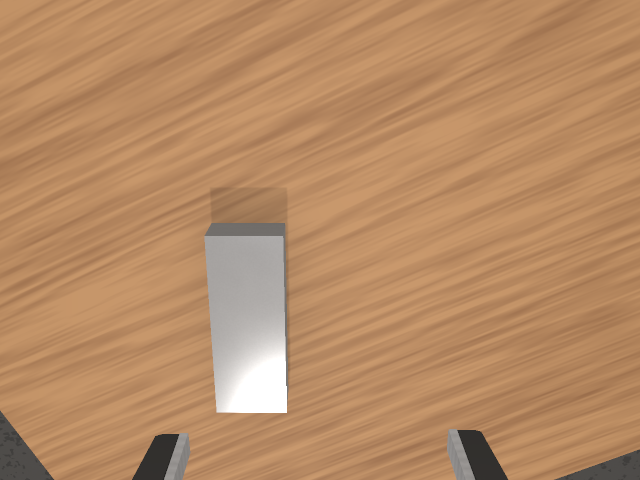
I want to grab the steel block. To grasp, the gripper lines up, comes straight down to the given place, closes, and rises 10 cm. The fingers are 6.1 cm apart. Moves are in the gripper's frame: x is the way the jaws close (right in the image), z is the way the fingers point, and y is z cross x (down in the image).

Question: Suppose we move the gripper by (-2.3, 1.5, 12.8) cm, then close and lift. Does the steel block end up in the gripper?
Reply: Yes
